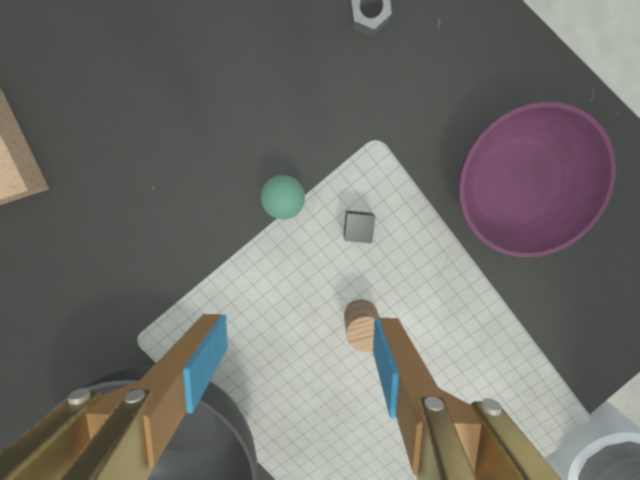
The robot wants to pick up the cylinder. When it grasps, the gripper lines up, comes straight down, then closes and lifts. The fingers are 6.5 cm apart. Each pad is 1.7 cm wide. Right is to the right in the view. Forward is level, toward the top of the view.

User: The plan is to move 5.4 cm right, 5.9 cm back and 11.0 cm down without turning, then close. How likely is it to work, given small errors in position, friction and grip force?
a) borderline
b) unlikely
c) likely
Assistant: c
